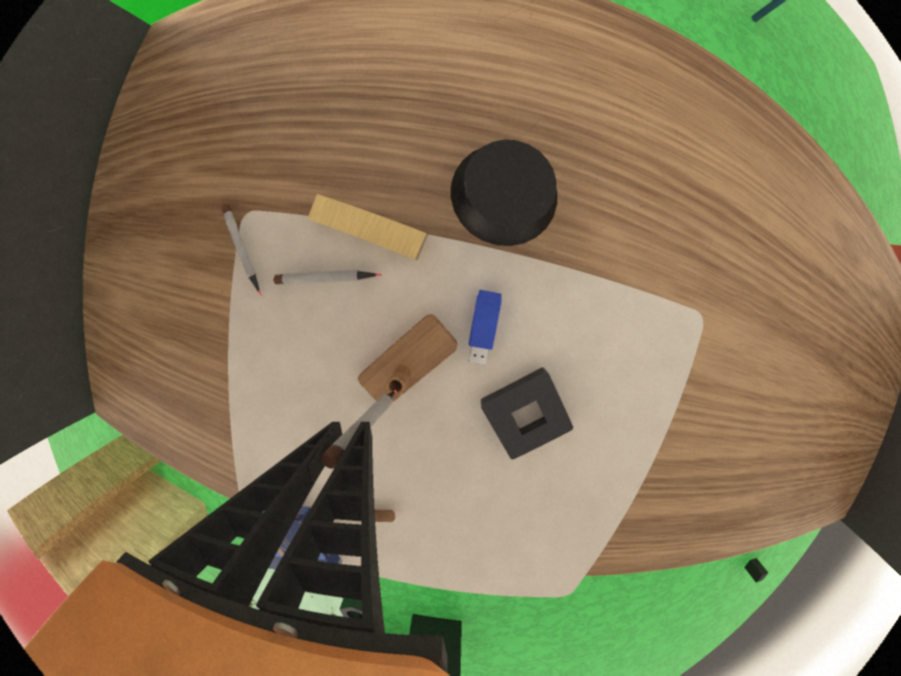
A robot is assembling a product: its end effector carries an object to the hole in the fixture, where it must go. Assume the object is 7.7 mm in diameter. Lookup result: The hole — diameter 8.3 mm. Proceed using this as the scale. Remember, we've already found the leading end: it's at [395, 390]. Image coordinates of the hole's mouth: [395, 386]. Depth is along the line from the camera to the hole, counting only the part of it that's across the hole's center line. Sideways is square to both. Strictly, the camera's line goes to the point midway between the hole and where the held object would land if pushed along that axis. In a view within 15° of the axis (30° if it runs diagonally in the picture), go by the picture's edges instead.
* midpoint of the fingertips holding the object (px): [351, 429]
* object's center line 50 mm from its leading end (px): [364, 423]
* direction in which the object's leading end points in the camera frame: [0.17, -0.19, 0.97]
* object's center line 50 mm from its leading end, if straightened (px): [376, 426]
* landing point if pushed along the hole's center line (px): [395, 390]
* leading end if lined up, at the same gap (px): [395, 386]
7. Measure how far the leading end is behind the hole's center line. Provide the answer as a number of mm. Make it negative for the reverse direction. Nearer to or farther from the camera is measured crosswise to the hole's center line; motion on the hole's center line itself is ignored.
2.5
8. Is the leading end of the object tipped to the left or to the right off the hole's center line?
right
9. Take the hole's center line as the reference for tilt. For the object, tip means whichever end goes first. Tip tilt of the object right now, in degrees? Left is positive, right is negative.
-7°
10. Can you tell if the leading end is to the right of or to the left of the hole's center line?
right
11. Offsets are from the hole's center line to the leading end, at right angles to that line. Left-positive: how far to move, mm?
1.5 mm
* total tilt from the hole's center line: 8°
